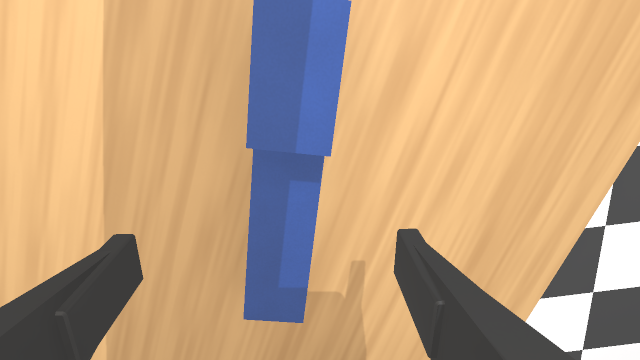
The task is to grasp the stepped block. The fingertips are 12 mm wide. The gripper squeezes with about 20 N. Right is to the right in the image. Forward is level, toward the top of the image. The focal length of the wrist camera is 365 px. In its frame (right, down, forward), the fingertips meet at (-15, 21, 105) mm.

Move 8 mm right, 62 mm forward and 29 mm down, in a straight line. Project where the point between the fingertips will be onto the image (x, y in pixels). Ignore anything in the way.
(293, 26)

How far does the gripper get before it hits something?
All the way

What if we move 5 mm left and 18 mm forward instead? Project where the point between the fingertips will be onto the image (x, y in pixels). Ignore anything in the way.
(247, 197)
